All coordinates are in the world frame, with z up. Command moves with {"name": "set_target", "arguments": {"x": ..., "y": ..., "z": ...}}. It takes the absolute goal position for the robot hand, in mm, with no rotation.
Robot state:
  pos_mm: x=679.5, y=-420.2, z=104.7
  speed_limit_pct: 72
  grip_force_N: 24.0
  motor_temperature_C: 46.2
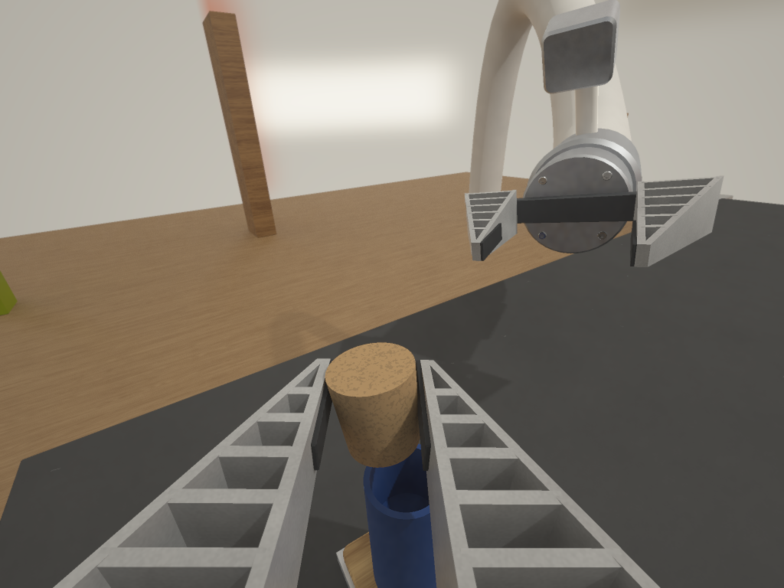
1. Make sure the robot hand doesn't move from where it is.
{"name": "set_target", "arguments": {"x": 679.5, "y": -420.2, "z": 104.7}}
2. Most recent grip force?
24.0 N
